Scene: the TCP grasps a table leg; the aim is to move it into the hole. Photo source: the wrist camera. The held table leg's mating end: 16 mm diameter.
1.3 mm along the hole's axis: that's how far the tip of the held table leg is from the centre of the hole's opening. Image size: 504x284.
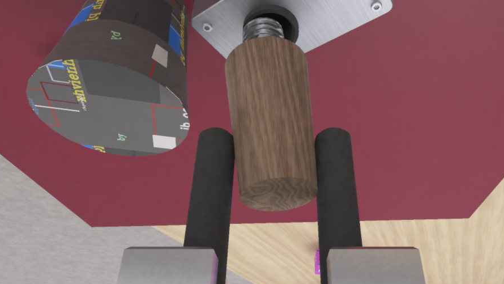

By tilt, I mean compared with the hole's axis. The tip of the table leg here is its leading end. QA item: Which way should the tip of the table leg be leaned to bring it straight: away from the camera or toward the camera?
The tip should be leaned 1.5° away from the camera.
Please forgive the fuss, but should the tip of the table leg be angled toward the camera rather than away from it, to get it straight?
No
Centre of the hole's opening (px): [270, 33]
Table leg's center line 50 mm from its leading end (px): [274, 144]
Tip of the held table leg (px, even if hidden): [262, 33]
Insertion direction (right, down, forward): [0.00, -0.86, 0.52]
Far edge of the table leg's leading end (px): [262, 47]
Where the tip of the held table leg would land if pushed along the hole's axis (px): [262, 31]
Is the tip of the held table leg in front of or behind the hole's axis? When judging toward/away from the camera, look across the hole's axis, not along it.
In front
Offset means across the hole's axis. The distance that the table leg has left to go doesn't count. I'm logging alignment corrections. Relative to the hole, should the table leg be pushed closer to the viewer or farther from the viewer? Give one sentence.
It should be pushed farther from the viewer.
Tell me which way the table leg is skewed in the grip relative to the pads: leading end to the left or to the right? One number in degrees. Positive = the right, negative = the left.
-5.6
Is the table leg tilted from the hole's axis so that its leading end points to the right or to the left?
Left
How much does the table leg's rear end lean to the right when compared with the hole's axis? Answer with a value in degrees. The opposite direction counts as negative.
5.7
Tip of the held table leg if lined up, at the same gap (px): [270, 35]
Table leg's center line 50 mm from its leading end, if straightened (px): [258, 142]
